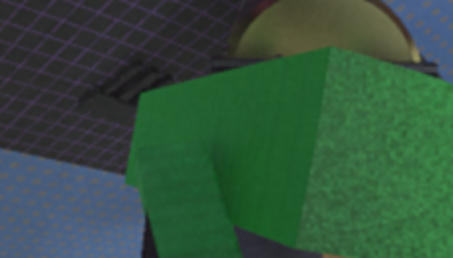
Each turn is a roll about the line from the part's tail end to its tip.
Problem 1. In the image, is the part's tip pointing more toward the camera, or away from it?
Away
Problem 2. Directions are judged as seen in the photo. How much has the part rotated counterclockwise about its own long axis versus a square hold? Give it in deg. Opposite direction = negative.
-19
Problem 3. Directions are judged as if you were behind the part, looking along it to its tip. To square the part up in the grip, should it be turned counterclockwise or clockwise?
Counterclockwise
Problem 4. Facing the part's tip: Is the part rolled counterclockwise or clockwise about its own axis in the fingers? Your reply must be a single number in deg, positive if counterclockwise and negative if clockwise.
19
